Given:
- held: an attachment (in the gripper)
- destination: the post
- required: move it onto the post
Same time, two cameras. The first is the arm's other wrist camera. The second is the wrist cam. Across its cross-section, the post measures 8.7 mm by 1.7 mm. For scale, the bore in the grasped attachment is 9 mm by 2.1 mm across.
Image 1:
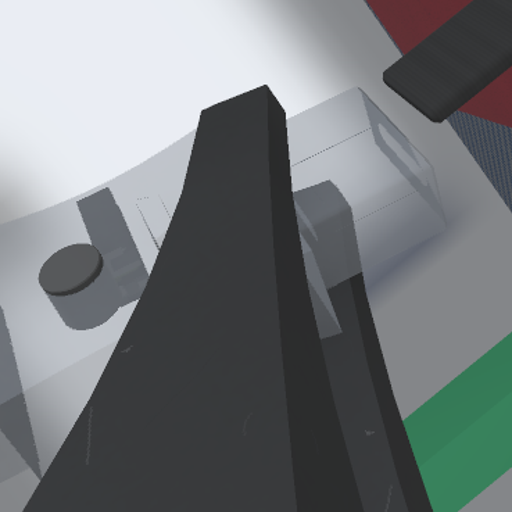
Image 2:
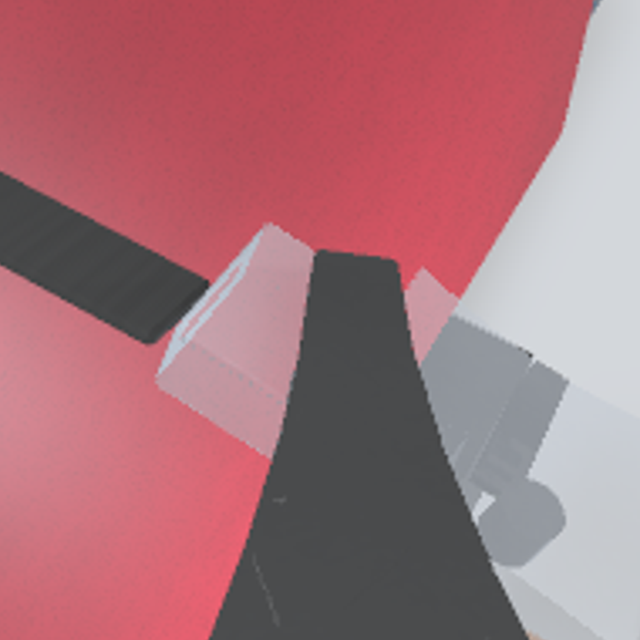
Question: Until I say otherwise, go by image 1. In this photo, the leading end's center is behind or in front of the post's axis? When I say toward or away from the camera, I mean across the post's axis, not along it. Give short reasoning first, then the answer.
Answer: Image 1: leading end at [401, 153], post at [407, 99]
Image 2: leading end at [212, 300], post at [183, 314]
Let g be the gap along the axis, d the offset away from image 1's camera, and s the offset downward in image 1
s ≈ 3.3 mm
In image 1 it looks 3.2 mm out along the axis: 0.98 g + 0.19 d = 3.2
In image 2 it looks -2.0 mm across the axis (down is positive): -1.0 d + 0.01 s = -2.0
Solving: g = 2.9 mm, d = 2.0 mm
Answer: behind
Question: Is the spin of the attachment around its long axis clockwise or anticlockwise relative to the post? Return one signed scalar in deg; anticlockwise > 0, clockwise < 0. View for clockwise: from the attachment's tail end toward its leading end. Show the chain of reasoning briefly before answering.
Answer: Across its leading end, its midline runs from [393, 121] to [410, 185]
Matched to the post, that would run from [393, 121] to [409, 184]
So it's rolled about 1° anticlockwise
Answer: +1
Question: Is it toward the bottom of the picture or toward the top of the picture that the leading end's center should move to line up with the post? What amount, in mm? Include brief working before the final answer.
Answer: Leading end at [401, 153], post at [407, 99]
Gap along the axis ≈ 2.9 mm
Pushed straight on, it lands at [427, 133]
Its miss has a component of 38.9 px toward the bottom of the picture
Scale that way ≈ 11.85 px/mm
Offset = 38.9 / 11.85 = 3.3 mm
Answer: up, 3.3 mm
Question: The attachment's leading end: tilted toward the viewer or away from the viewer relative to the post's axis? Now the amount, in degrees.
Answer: away, 5°
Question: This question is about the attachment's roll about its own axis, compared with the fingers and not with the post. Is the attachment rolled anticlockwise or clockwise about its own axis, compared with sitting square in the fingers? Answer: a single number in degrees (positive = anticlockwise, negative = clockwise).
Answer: 0
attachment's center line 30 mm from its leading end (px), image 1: [80, 312]
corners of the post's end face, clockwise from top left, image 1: [381, 77], [430, 116], [434, 123], [385, 84]
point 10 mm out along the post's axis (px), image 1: [313, 174]
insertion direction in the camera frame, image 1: [0.78, -0.62, 0.04]
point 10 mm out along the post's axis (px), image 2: [290, 372]
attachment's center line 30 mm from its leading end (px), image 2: [547, 516]
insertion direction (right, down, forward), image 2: [-0.86, -0.45, 0.24]
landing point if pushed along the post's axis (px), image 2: [180, 283]
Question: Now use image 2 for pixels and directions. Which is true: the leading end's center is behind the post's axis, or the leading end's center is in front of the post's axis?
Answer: in front
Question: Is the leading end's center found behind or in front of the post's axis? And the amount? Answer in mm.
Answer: in front, 3.3 mm
